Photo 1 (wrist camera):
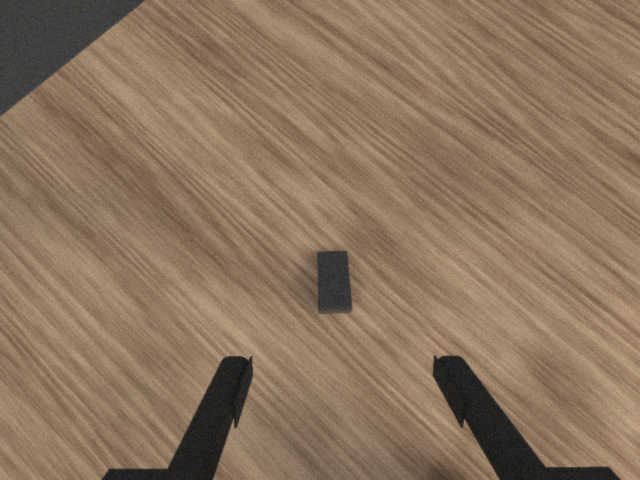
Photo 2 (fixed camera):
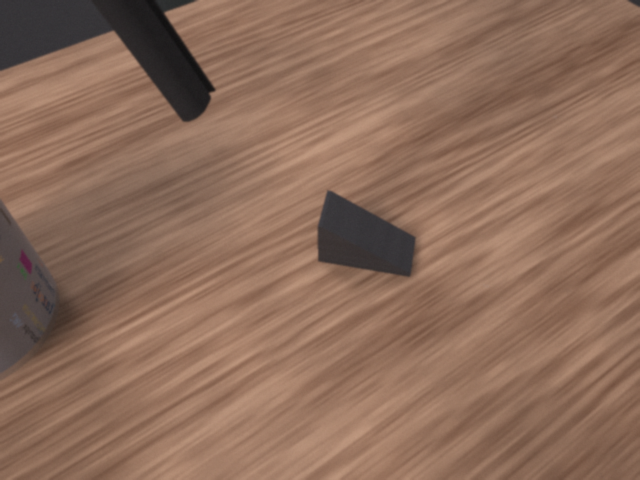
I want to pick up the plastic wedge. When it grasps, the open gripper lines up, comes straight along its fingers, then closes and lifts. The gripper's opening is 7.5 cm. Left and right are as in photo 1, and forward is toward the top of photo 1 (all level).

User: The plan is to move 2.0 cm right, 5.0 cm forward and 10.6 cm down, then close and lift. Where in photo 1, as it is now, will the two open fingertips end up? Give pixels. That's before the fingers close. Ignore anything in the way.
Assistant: (307, 284) and (414, 284)

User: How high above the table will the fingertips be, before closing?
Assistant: 1.3 cm

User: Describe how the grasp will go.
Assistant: It's held firmly, and lifts cleanly.
